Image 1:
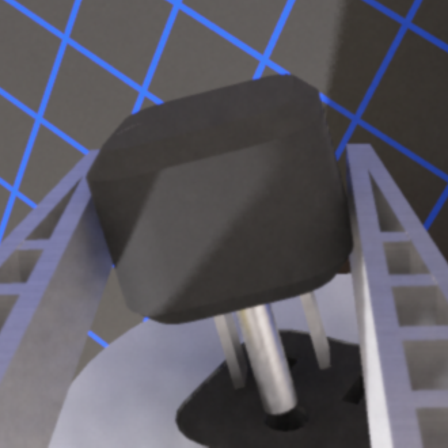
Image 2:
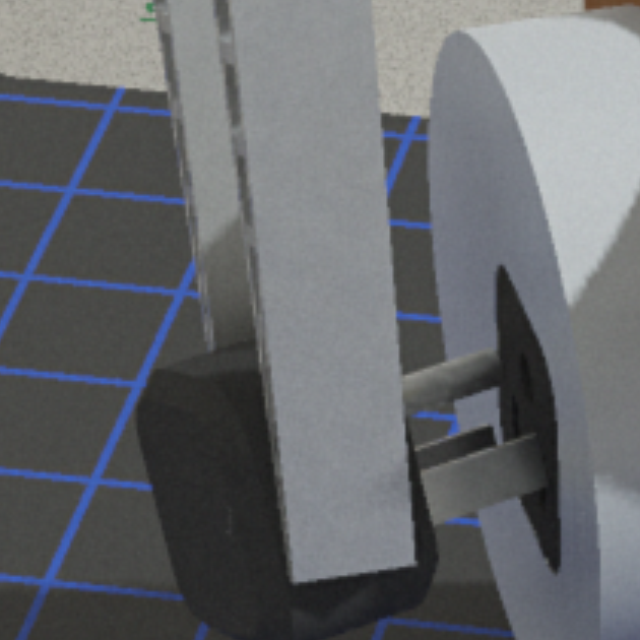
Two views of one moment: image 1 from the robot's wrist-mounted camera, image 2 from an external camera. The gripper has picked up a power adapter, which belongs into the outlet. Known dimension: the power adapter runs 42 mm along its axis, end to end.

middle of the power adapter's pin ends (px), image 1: [282, 386]
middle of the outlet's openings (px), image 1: [304, 395]
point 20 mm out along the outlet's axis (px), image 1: [302, 270]
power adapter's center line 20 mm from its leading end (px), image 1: [245, 257]
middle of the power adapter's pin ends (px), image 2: [509, 412]
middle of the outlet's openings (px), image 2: [527, 419]
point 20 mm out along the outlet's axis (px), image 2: [364, 447]
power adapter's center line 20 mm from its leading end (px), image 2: [361, 462]
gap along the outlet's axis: 2.6 mm
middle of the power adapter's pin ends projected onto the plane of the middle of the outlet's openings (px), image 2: [530, 409]
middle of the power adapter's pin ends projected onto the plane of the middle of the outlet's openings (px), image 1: [283, 402]
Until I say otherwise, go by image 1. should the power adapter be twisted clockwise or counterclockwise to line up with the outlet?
clockwise
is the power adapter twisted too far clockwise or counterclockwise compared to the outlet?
counterclockwise
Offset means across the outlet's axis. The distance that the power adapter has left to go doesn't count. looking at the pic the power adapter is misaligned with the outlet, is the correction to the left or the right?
to the right
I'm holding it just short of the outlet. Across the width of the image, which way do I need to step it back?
To the right.
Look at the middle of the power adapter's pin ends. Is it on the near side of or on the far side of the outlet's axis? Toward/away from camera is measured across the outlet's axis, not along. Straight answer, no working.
near side
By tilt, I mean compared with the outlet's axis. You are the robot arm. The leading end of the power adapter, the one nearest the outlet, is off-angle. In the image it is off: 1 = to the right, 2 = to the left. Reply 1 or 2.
1
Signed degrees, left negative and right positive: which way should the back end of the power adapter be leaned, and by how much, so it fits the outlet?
+14°
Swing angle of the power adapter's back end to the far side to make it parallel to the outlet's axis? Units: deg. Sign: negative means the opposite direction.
-6
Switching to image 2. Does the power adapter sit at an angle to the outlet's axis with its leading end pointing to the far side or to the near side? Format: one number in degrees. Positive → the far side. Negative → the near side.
+13
